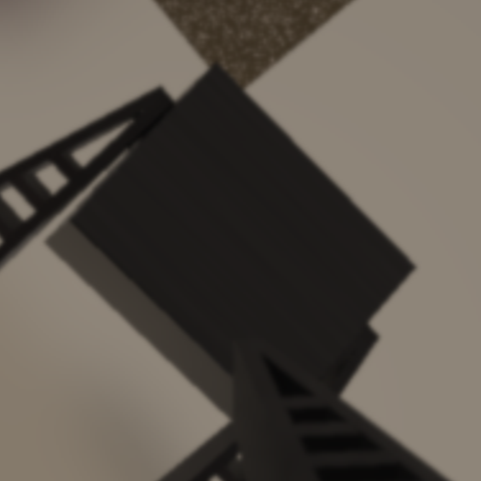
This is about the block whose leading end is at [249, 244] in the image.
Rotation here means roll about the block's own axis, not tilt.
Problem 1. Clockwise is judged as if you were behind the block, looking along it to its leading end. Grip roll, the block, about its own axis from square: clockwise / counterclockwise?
clockwise
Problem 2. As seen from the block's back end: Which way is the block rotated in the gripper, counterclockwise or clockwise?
clockwise
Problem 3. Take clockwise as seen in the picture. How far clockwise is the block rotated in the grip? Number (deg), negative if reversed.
-5
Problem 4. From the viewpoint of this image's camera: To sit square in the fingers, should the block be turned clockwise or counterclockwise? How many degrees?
clockwise, 5°
